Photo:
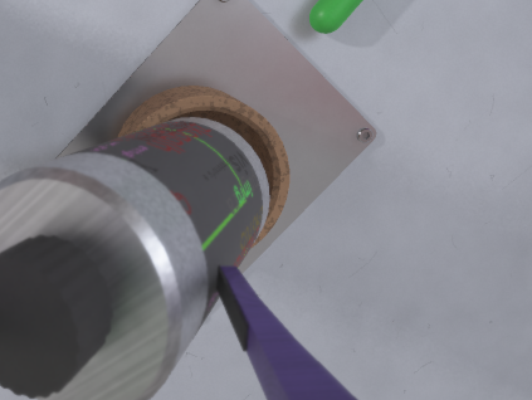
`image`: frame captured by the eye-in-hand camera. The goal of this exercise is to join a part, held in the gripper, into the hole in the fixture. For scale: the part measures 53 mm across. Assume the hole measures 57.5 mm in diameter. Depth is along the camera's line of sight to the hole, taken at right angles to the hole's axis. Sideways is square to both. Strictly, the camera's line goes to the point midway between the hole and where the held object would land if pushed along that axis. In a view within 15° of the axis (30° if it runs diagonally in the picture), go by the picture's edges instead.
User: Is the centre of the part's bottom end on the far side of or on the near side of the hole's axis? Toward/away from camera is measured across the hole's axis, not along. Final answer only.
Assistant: Near side

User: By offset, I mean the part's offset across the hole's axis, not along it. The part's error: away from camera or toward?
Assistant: Toward the camera.

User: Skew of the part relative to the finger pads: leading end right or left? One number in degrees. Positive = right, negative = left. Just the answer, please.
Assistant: 30

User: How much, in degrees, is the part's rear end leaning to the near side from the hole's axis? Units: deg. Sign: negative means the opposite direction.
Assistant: 19

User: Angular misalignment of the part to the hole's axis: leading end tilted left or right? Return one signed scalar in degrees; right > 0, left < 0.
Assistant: 23

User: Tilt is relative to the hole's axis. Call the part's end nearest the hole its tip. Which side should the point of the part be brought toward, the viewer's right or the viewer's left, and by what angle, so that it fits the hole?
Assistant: The viewer's left, 23°
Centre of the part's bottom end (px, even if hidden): (196, 189)
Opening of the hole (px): (203, 183)
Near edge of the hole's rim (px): (167, 122)
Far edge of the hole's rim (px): (238, 241)
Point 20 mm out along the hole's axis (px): (215, 202)
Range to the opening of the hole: 19.7 cm
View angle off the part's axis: 24 degrees
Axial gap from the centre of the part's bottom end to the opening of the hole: 14.6 mm
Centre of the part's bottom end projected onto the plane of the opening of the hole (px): (188, 177)
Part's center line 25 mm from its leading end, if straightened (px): (211, 216)
